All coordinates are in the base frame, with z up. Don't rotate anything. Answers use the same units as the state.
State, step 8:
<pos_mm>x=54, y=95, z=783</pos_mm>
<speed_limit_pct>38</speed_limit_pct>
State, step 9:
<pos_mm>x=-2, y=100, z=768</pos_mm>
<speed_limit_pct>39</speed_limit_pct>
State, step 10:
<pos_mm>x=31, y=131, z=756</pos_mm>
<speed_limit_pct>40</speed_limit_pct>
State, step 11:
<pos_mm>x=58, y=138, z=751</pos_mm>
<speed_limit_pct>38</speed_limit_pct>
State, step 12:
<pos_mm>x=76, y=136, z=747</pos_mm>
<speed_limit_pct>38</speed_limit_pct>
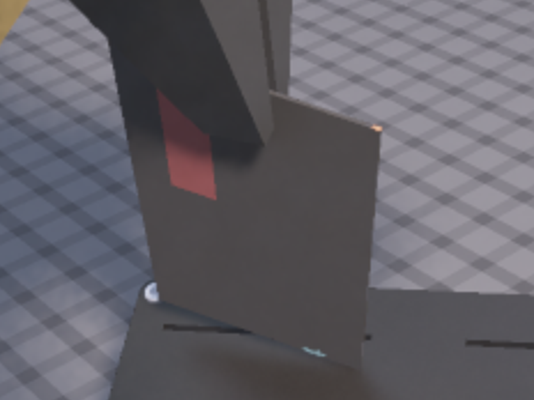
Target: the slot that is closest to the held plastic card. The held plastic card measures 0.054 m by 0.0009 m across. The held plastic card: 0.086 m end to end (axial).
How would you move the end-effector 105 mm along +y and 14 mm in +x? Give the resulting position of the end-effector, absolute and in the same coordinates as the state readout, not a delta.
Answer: x=90, y=241, z=747

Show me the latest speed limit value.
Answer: 38%
